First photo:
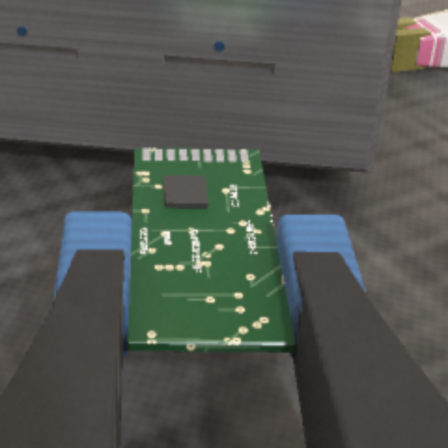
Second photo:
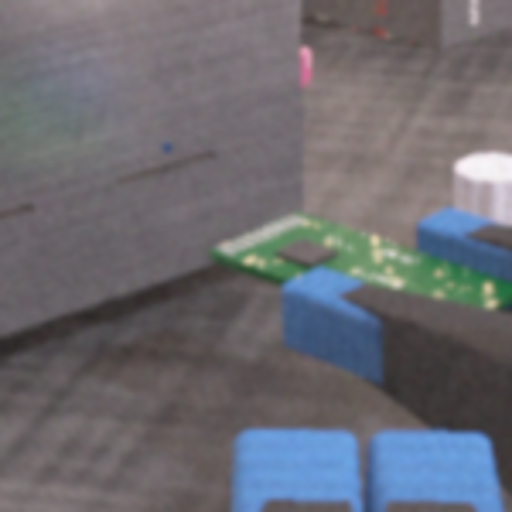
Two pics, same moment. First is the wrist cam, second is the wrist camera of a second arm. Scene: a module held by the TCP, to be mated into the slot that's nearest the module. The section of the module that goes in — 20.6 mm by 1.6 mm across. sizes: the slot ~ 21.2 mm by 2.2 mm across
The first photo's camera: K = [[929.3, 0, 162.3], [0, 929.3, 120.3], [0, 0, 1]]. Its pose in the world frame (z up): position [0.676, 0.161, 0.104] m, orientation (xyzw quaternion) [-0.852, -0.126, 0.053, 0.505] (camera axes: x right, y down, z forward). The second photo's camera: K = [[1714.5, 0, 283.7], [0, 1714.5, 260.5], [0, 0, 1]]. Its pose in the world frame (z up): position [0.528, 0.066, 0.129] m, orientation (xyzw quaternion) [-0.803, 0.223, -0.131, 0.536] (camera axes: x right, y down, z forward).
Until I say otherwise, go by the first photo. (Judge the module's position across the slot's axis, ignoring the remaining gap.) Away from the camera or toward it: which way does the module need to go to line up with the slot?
toward
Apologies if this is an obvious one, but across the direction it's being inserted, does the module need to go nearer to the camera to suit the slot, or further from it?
nearer
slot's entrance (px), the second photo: (167, 169)
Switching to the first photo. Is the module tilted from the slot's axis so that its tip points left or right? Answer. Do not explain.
left
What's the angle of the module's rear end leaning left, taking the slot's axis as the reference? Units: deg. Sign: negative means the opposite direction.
-7
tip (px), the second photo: (254, 235)
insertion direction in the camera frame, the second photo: [-0.64, -0.28, 0.72]
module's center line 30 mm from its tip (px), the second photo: (396, 284)
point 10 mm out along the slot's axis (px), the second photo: (202, 183)
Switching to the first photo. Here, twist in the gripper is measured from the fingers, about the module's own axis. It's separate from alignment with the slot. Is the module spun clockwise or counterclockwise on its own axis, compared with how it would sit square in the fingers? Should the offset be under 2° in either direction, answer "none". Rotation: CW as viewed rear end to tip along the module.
none
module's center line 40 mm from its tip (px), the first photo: (209, 314)
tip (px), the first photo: (196, 152)
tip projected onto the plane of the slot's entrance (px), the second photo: (159, 193)
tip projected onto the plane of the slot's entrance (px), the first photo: (206, 82)
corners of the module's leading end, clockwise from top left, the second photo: (207, 250), (298, 211), (298, 220), (208, 259)
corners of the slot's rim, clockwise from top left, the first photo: (162, 55), (275, 63), (274, 74), (161, 65)
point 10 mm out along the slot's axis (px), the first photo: (215, 88)
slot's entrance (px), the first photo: (218, 64)
